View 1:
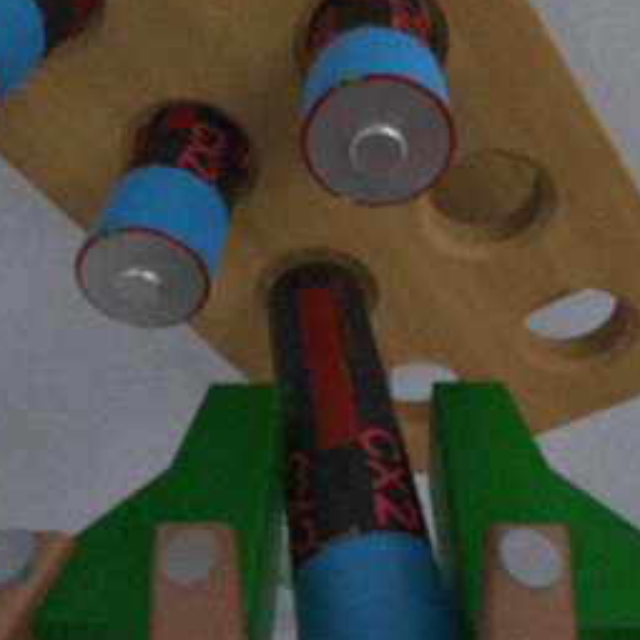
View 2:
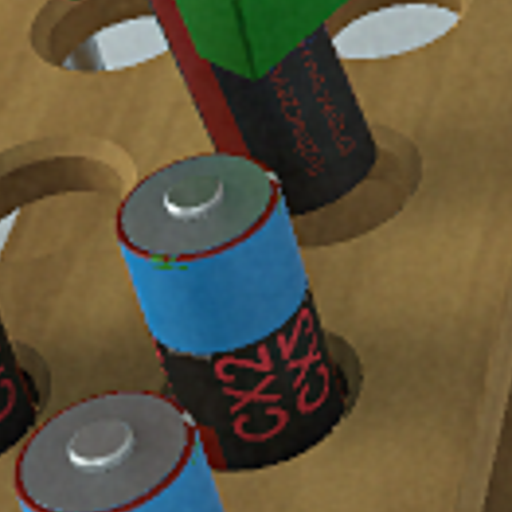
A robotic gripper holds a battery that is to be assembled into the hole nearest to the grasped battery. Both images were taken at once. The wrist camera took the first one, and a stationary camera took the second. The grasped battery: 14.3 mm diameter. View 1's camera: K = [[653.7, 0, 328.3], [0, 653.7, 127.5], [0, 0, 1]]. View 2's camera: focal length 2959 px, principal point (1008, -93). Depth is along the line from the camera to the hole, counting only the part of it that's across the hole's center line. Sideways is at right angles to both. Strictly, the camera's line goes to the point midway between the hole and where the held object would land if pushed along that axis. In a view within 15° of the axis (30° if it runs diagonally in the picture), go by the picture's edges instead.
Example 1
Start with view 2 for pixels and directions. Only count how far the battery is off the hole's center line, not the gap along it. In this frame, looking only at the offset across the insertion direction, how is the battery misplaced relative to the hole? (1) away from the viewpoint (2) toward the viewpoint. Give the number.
2
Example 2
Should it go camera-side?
No.
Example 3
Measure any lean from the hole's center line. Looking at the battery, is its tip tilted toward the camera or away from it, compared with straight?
toward
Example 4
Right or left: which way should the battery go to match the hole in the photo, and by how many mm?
Right, 1.5 mm
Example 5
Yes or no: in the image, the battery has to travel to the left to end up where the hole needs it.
No
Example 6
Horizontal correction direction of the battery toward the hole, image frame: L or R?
R
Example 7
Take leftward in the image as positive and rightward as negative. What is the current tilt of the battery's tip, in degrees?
-6°
